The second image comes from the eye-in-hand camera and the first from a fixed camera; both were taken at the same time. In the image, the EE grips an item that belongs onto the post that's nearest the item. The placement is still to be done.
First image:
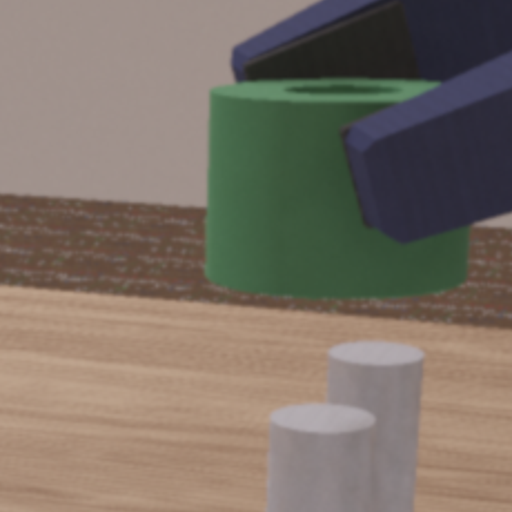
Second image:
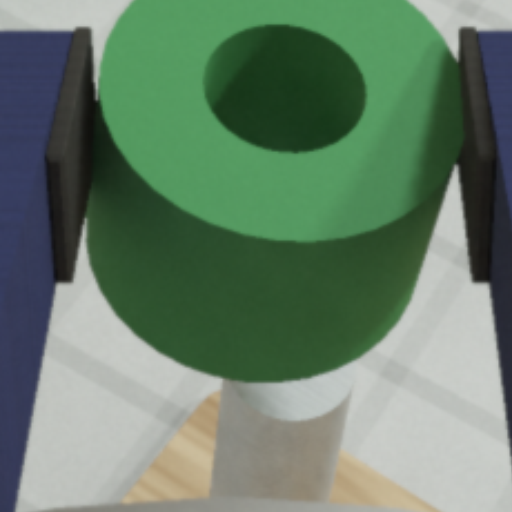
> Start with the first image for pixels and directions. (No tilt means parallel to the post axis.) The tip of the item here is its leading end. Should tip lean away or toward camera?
away

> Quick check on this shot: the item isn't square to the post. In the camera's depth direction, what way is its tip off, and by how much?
Toward the camera, 2.6°

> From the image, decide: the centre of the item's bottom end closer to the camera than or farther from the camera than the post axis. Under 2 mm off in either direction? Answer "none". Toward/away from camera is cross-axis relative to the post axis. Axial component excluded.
closer
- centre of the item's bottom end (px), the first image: (334, 277)
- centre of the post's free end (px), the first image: (322, 418)
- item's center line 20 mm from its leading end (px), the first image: (342, 104)
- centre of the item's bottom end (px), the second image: (254, 236)
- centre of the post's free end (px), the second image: (291, 361)
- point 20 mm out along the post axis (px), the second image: (310, 243)
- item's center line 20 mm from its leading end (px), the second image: (282, 99)
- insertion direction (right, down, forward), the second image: [-0.09, 0.67, 0.73]
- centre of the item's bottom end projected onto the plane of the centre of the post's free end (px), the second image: (240, 347)
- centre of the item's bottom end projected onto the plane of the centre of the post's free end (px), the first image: (327, 429)

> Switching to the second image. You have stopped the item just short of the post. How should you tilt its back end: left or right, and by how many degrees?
Left, 2.7°

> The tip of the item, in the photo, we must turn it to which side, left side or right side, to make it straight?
right
